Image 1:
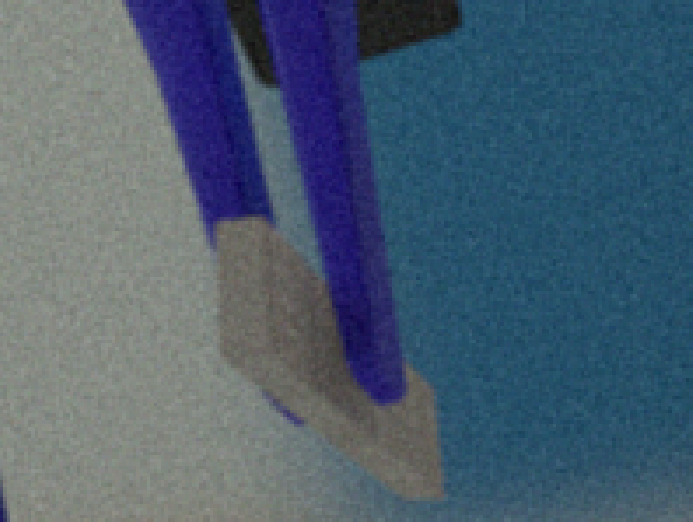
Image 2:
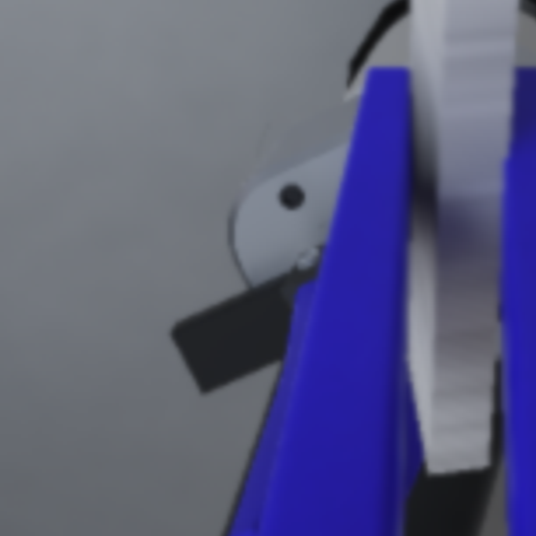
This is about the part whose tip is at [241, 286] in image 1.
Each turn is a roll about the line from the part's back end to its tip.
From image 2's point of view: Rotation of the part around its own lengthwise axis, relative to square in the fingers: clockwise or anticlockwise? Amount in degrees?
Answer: anticlockwise, 9.8 deg
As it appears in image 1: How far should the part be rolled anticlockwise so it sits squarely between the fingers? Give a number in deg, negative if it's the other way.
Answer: 9.8
